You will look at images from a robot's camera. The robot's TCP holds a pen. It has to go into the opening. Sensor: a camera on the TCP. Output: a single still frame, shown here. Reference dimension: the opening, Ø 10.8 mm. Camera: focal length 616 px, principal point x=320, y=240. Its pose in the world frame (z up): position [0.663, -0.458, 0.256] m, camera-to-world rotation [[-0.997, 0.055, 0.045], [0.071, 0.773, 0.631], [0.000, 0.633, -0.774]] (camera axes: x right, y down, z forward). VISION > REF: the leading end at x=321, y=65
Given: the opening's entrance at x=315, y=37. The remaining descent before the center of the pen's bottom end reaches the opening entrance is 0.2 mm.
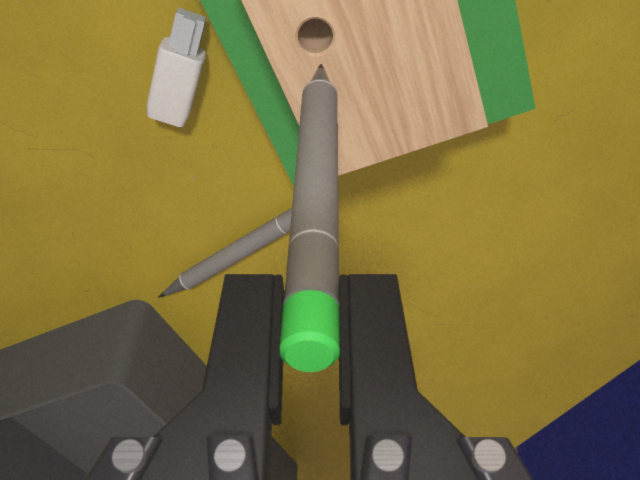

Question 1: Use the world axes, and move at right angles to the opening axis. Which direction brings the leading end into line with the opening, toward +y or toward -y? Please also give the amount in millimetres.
9 mm -y

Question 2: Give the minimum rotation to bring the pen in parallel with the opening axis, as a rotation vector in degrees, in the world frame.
[0, -1, 0]

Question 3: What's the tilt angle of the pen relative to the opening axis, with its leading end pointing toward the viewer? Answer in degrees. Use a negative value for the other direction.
0

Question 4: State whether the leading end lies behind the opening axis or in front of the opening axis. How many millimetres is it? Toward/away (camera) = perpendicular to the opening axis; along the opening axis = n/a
9 mm behind

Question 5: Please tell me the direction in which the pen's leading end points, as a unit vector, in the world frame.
[-0.02, 0.00, -1.00]

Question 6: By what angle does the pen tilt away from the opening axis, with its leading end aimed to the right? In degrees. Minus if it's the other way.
1

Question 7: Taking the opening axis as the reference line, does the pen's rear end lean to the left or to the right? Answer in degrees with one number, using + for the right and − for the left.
-1

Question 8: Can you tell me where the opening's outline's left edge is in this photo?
x=297, y=37

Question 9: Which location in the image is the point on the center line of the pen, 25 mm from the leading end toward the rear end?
x=319, y=102

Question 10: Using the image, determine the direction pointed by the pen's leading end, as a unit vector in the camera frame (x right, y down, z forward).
[0.02, -0.64, 0.77]

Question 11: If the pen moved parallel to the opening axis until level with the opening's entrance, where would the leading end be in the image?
x=321, y=65

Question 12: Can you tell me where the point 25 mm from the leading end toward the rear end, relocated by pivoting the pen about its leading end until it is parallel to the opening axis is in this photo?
x=321, y=102
